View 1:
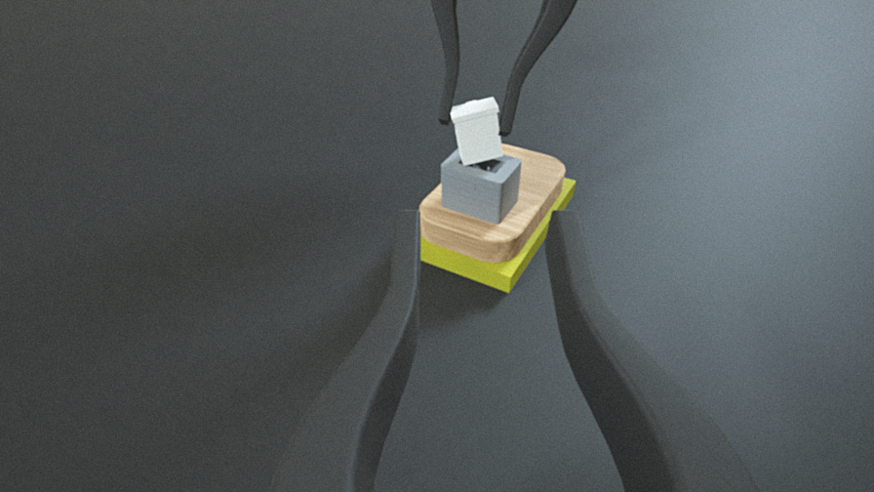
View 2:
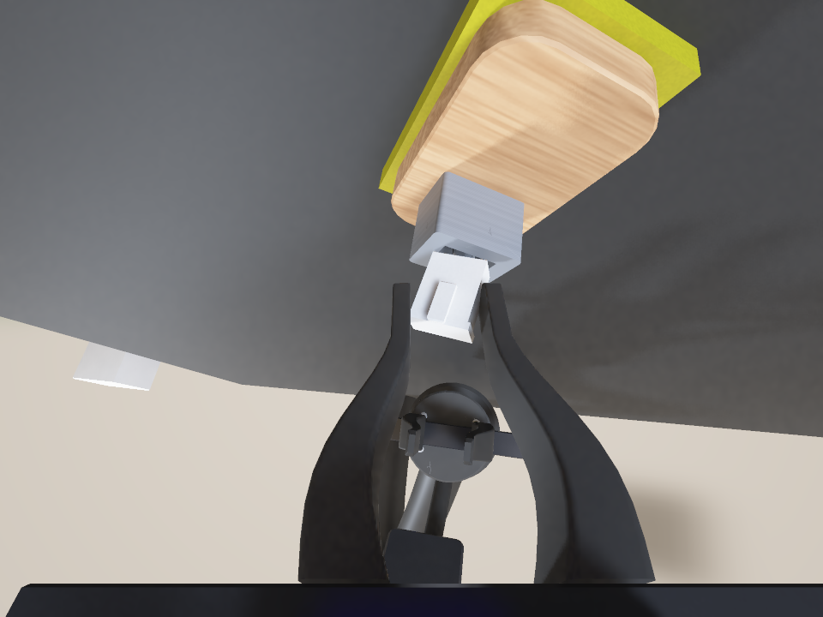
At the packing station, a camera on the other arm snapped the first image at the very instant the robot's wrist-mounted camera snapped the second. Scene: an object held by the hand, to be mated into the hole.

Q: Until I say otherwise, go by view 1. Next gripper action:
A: Tilt the object's back end 11° right, pivoting on its leading end. Turn it 37° clockwise, as seen from its back end. Shift the object 2 mm toward the camera. Then slide it straight in.
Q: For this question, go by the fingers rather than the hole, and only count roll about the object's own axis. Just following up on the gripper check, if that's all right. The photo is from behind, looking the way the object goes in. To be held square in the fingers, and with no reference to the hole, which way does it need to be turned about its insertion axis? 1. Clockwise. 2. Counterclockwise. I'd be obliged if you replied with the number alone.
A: 1
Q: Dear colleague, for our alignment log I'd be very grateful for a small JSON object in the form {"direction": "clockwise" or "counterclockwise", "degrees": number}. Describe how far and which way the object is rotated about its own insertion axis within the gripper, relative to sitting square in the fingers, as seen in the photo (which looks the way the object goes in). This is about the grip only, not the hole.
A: {"direction": "counterclockwise", "degrees": 15}
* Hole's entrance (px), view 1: (481, 162)
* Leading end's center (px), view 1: (481, 156)
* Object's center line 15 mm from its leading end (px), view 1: (475, 120)
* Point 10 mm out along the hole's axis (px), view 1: (482, 139)
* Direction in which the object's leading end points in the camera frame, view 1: [0.20, 0.77, 0.60]
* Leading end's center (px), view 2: (461, 263)
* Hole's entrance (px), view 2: (462, 261)
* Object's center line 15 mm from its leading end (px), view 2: (445, 312)
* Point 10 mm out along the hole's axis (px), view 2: (458, 294)
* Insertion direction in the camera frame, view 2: [0.15, -0.92, 0.35]
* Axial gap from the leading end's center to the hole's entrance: 2 mm
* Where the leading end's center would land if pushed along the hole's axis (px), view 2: (462, 258)
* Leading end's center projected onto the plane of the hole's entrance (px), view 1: (481, 160)
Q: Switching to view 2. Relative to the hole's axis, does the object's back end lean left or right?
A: Left
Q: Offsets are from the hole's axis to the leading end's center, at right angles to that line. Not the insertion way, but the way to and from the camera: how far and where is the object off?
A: 2 mm too close to the camera
